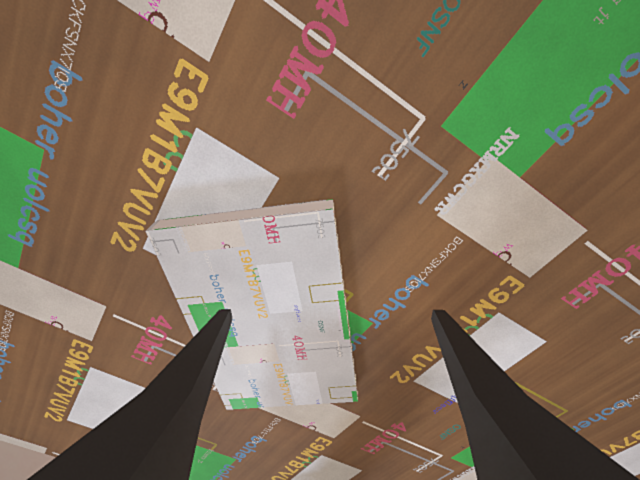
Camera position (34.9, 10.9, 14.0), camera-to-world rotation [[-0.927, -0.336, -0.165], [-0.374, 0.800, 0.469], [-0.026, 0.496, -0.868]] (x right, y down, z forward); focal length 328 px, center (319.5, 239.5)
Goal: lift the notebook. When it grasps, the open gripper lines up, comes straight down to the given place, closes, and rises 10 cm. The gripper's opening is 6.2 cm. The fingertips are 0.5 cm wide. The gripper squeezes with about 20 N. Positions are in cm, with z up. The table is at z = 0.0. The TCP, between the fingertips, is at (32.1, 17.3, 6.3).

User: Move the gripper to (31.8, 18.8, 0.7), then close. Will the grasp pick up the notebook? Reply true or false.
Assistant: false
